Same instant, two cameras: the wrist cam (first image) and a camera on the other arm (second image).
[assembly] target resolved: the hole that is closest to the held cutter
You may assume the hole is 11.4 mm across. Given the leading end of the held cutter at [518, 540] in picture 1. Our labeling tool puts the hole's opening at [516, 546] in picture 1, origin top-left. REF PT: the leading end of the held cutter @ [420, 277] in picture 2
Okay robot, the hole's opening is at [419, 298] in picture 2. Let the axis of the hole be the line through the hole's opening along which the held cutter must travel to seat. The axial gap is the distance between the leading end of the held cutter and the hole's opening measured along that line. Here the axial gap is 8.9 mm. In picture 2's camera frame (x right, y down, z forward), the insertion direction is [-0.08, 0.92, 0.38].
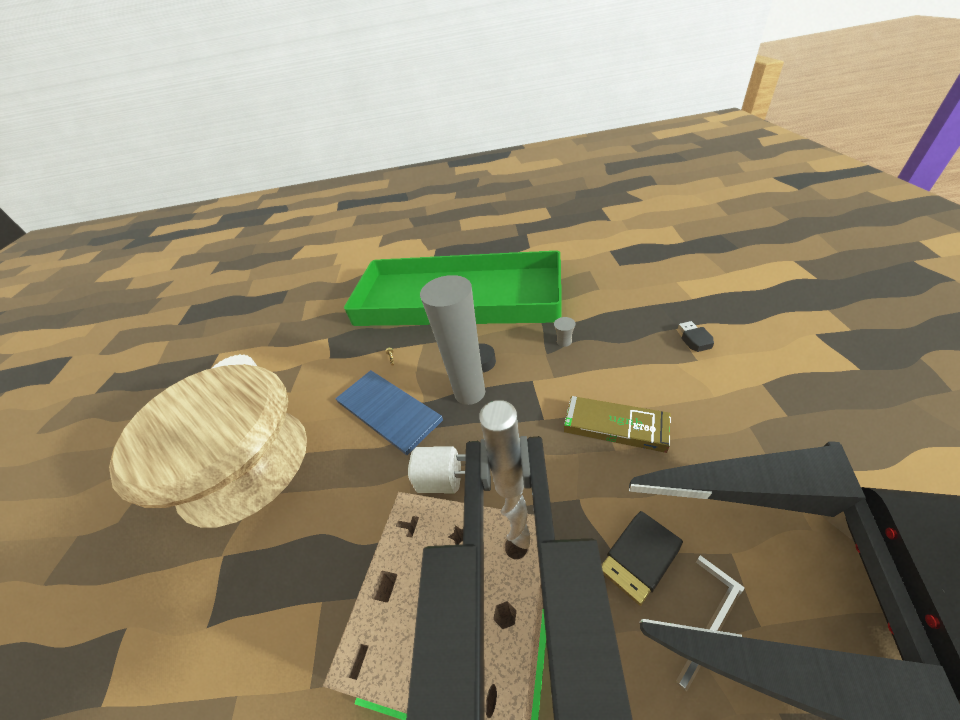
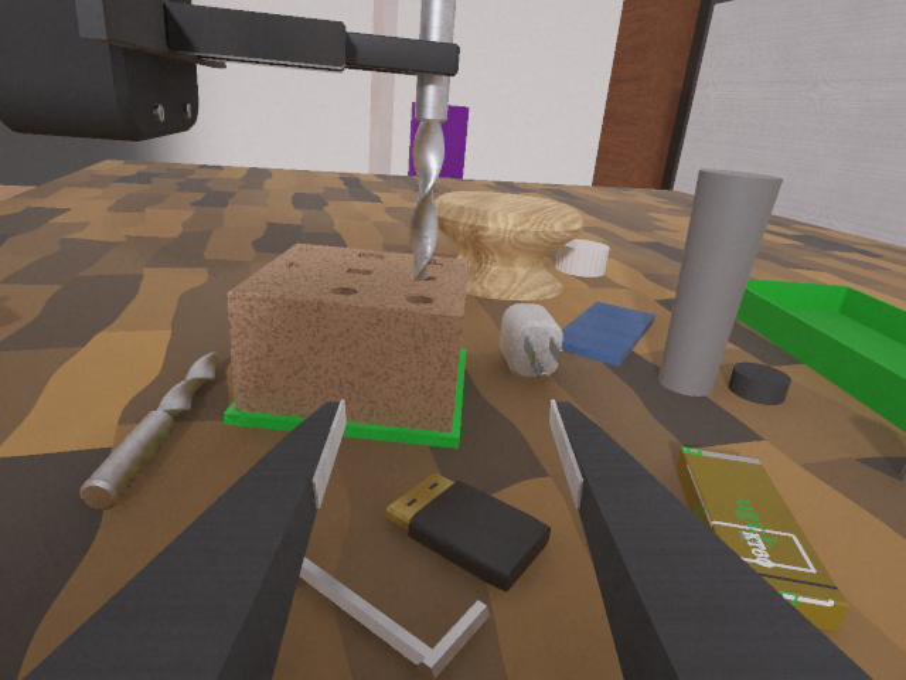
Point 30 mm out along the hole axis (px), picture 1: [511, 521]
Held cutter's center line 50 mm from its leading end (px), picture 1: [510, 492]
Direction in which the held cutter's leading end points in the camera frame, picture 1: [0.13, 0.70, 0.70]
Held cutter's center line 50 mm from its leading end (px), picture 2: [429, 138]
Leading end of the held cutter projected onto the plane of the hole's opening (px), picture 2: [418, 300]
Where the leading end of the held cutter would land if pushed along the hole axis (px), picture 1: [520, 547]

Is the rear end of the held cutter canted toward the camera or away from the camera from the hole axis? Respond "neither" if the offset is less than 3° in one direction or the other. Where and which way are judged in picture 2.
neither

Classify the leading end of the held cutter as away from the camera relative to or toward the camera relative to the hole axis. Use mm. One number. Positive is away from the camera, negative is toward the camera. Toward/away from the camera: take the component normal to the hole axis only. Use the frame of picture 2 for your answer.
-2.0

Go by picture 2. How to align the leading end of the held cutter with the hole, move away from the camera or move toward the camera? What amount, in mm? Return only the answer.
Away, 2.0 mm
